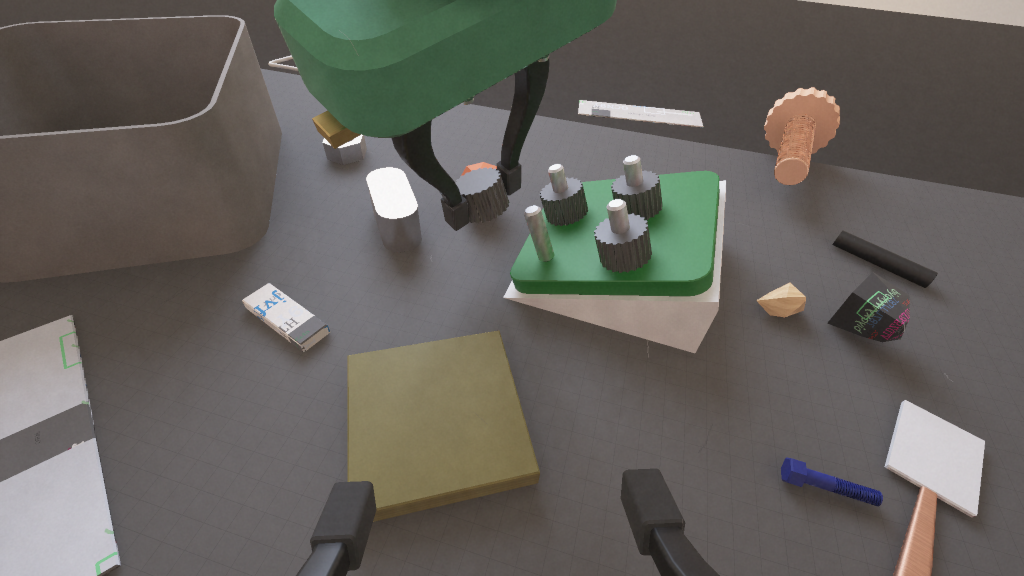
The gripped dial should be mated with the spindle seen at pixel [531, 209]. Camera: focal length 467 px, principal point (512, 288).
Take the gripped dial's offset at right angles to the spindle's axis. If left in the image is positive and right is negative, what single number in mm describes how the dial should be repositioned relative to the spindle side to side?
-21.4 mm
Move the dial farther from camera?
No
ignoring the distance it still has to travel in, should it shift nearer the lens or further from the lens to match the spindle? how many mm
nearer the lens, 15.1 mm
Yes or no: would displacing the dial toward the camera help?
Yes
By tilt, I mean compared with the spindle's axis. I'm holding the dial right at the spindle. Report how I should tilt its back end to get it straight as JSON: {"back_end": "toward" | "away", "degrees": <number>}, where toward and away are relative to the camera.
{"back_end": "away", "degrees": 3}
